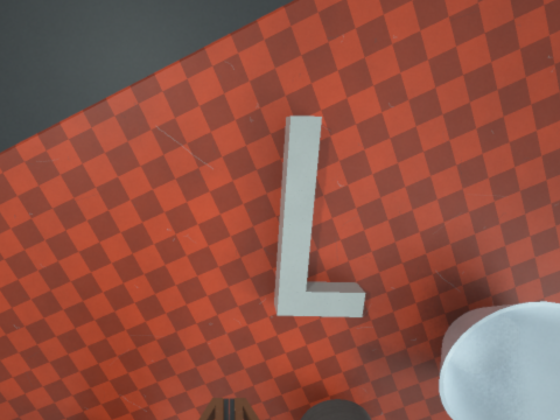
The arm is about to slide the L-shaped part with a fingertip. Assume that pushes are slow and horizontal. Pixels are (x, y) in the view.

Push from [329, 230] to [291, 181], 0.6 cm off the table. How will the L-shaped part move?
It slides, and turns counterclockwise by about 15° (seen from above).
